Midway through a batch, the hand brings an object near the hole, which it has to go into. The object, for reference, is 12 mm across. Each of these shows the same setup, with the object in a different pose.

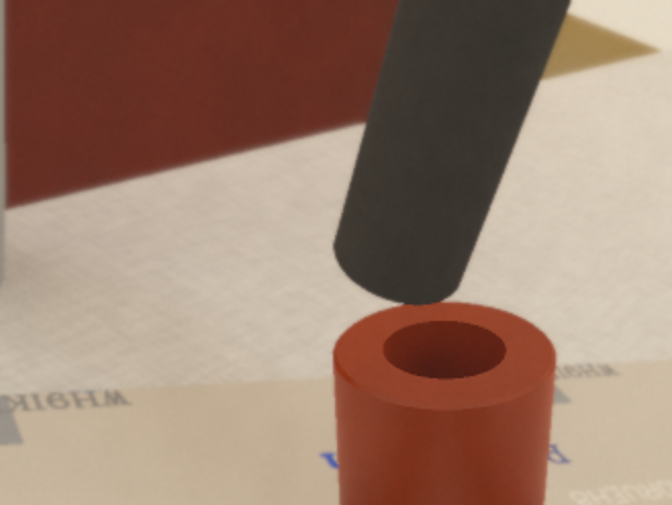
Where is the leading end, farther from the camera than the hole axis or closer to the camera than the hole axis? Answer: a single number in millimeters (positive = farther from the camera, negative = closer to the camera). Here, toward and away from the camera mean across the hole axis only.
-7
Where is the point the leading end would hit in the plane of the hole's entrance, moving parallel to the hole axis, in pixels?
(399, 380)

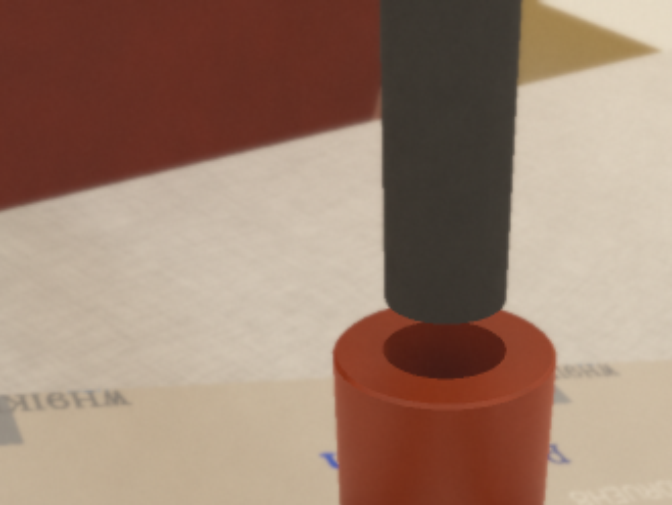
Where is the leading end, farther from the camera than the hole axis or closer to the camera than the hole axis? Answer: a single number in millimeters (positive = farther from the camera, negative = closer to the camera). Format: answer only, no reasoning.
0
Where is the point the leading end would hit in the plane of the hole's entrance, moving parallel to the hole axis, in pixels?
(444, 348)

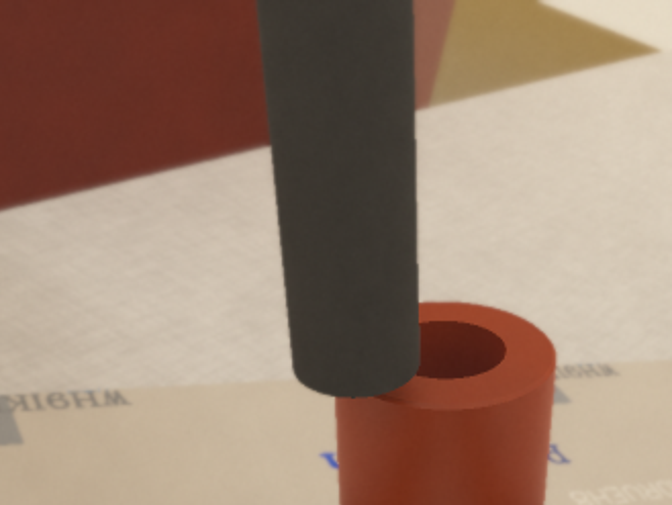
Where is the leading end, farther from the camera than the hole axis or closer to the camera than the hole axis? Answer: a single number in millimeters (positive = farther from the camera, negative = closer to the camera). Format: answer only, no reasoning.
-7
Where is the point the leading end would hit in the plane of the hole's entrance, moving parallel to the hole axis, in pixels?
(356, 385)

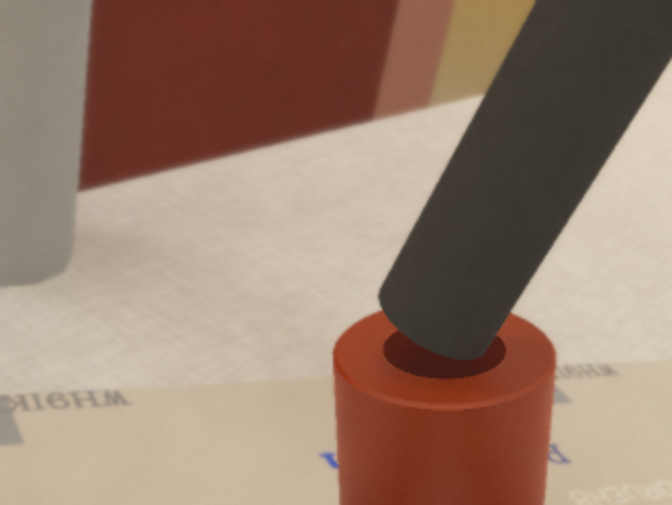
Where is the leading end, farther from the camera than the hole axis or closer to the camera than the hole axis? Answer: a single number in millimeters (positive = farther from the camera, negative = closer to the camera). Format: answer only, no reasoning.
-2
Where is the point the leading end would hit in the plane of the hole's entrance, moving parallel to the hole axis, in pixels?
(433, 356)

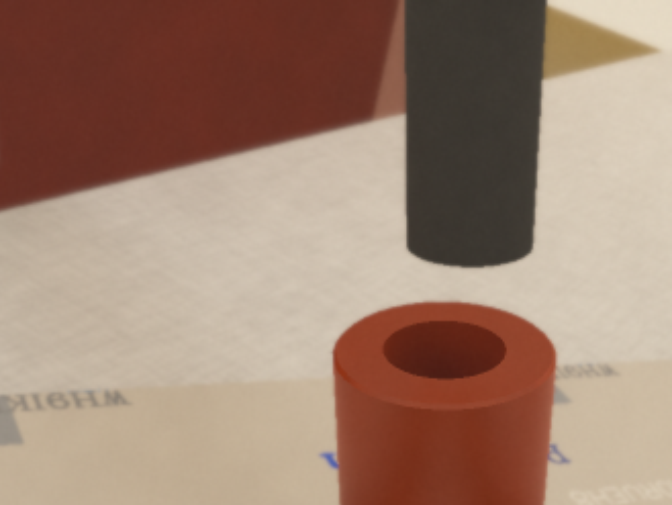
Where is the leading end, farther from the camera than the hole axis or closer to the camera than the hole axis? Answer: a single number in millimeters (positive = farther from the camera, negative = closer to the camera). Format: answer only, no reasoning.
-1
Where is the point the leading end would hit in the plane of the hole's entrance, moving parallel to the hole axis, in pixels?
(466, 352)

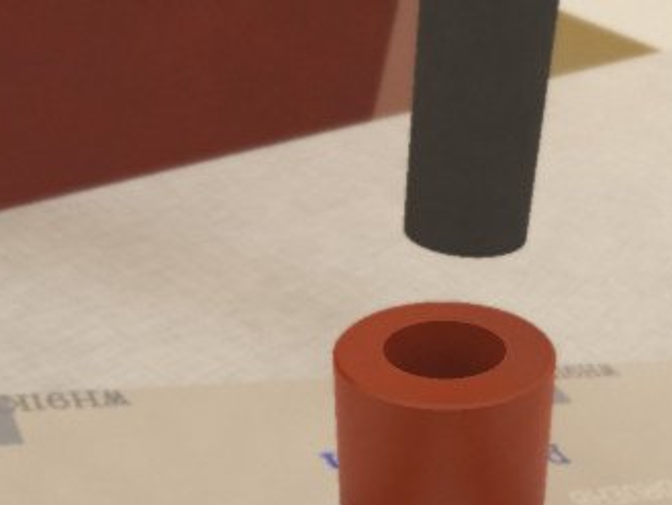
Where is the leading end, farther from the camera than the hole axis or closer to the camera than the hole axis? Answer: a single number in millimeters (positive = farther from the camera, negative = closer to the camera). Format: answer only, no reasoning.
2
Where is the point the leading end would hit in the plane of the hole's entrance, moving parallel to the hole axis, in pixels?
(461, 338)

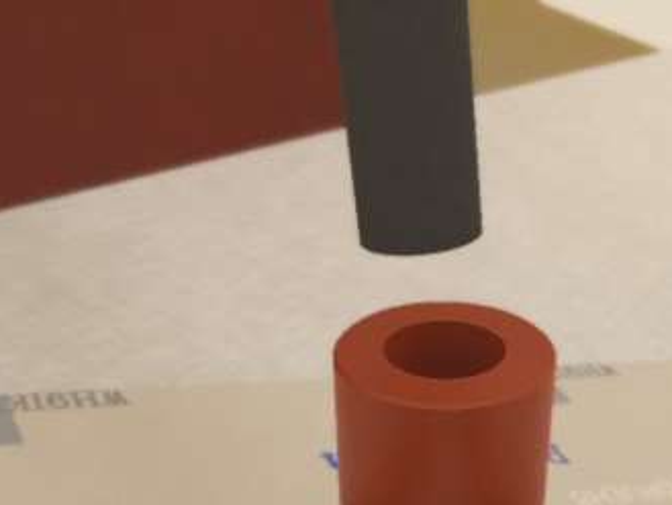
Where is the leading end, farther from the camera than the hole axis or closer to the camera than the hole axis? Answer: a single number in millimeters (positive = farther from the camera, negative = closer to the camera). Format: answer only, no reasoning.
2
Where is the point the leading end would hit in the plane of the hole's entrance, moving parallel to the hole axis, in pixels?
(420, 337)

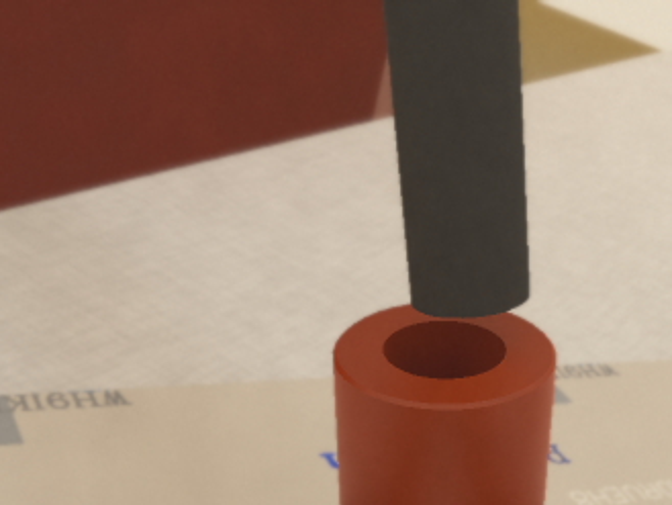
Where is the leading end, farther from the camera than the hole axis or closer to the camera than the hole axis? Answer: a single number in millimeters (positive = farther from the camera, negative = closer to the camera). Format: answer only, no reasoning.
2
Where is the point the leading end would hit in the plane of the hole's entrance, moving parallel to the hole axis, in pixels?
(469, 338)
